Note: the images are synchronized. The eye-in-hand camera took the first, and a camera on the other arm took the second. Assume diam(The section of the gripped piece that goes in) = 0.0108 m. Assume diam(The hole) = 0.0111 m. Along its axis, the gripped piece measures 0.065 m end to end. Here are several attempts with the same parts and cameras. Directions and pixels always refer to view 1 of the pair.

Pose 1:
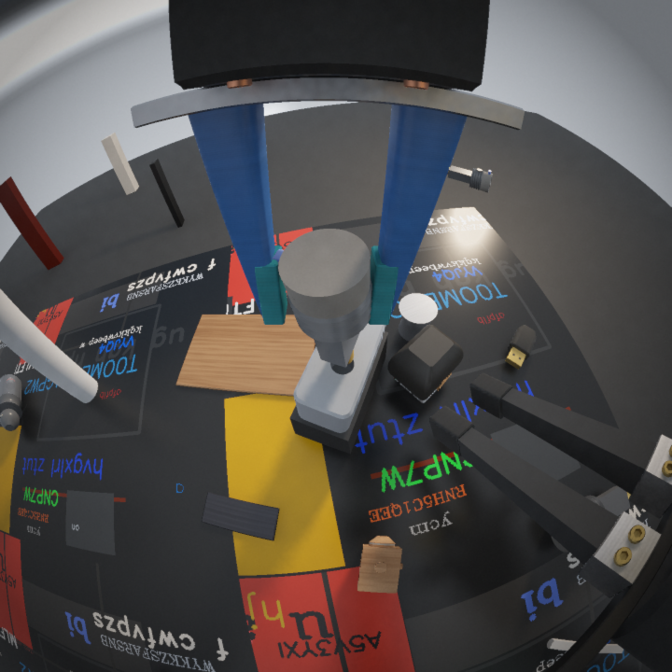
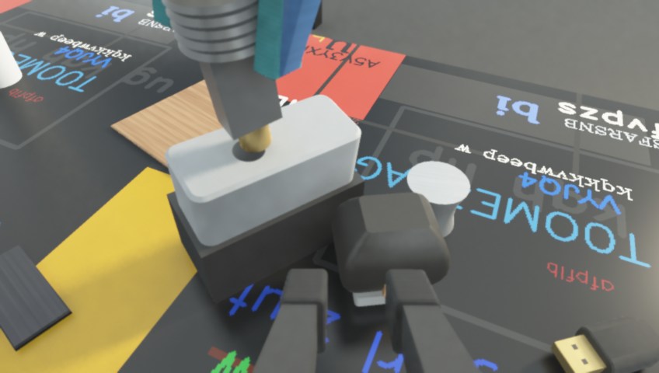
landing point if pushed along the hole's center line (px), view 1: (342, 356)

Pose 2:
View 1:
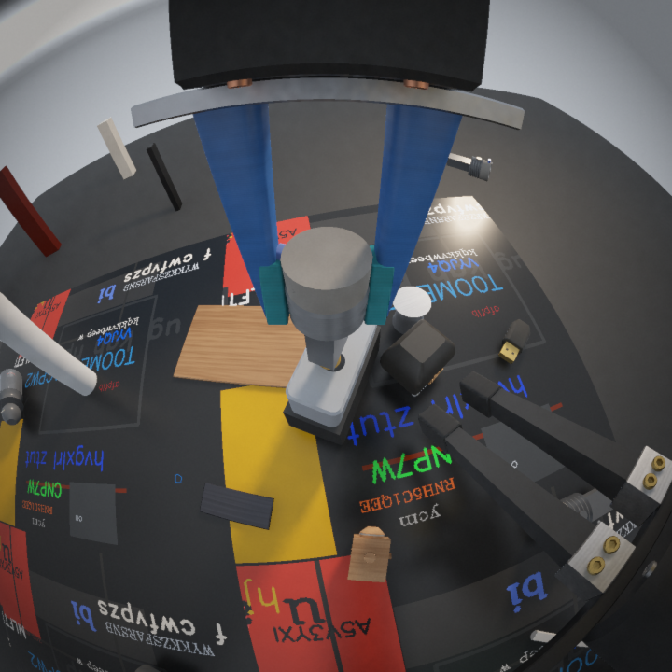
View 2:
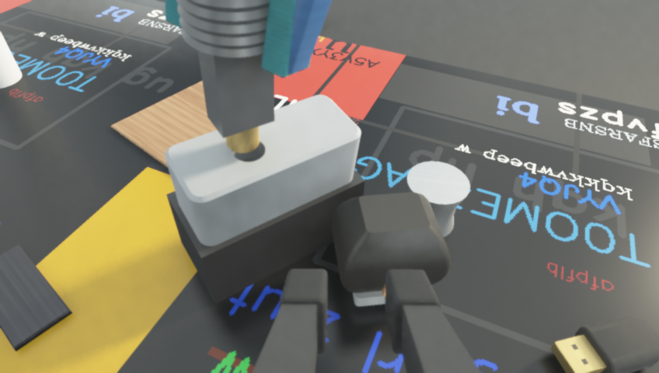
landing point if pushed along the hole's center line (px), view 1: (328, 361)

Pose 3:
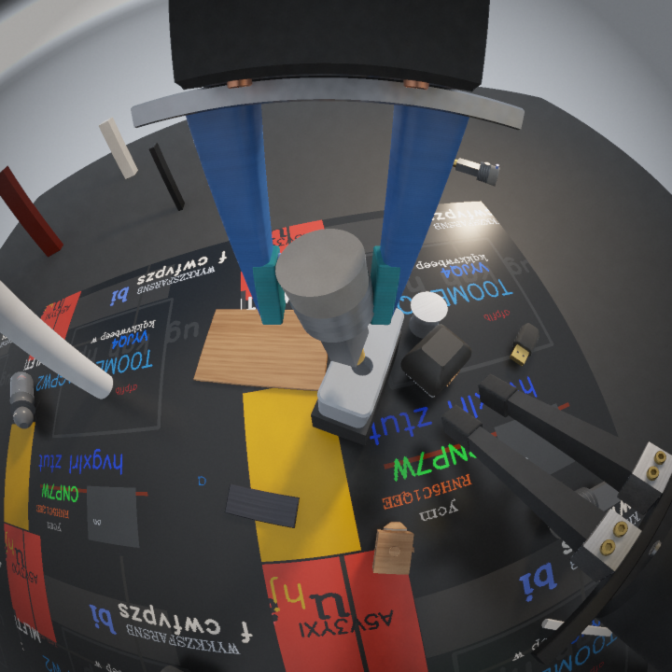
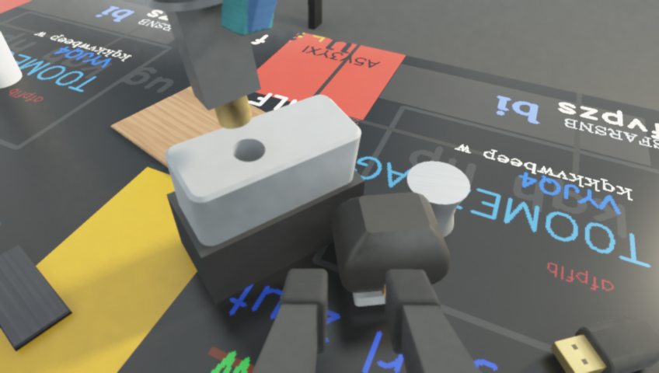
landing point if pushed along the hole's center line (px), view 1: (351, 364)

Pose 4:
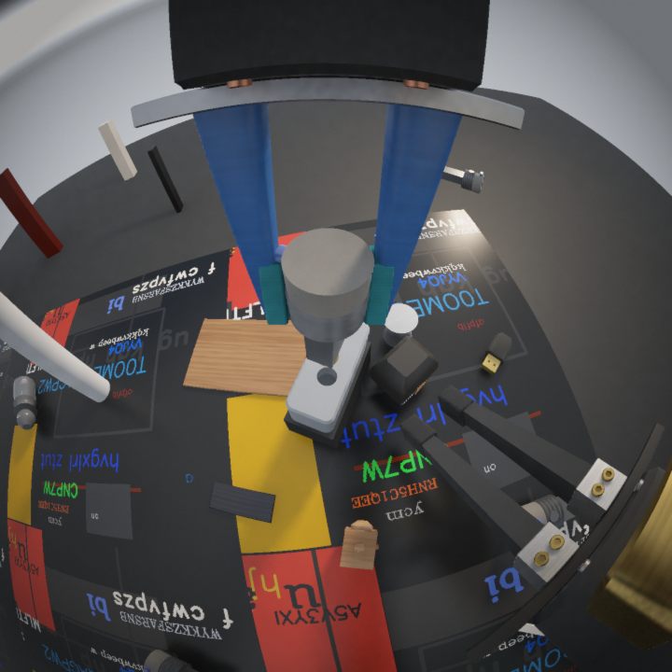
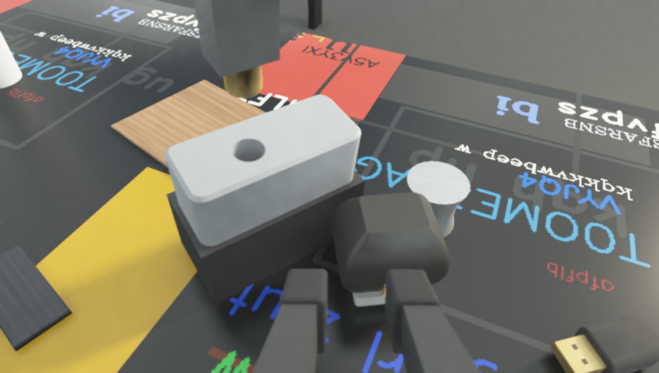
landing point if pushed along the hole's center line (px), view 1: (327, 376)

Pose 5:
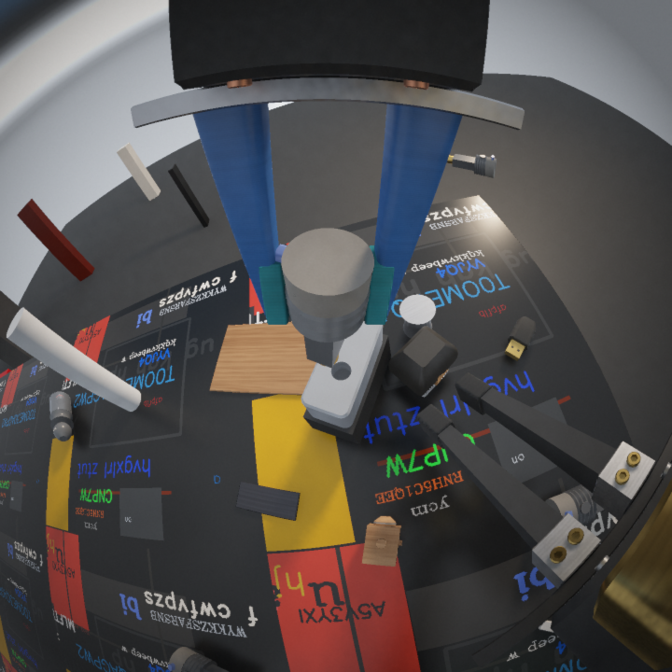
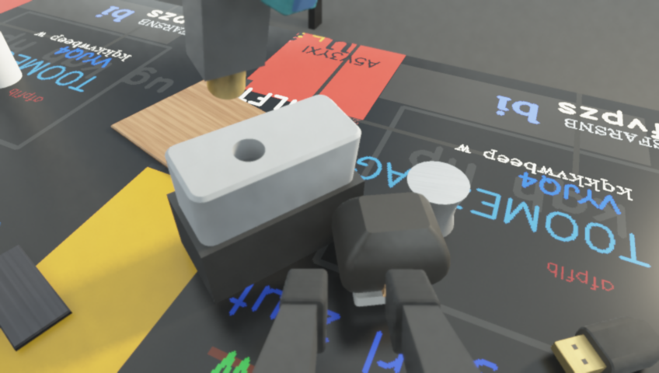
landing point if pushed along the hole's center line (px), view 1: (333, 376)

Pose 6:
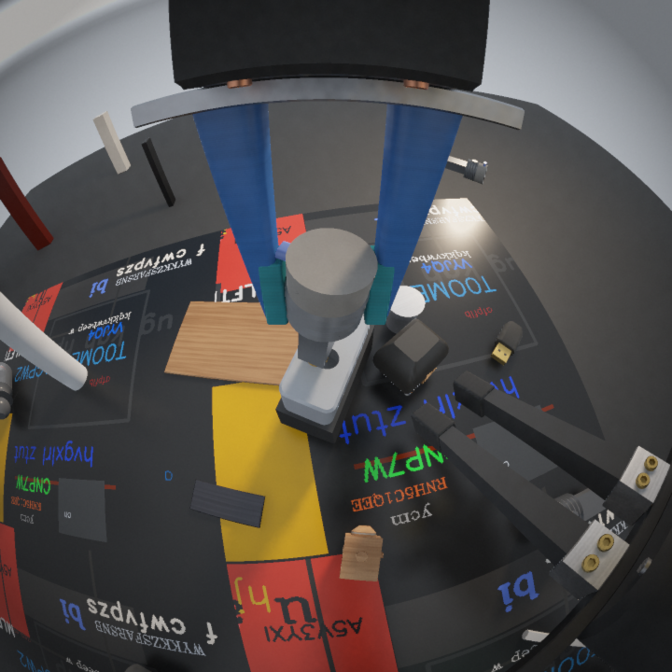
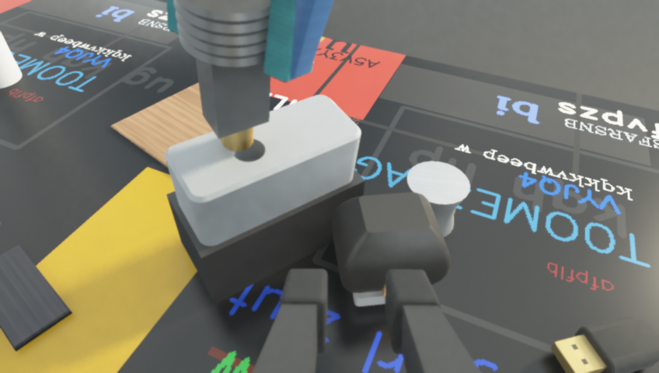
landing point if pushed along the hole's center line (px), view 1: (316, 357)
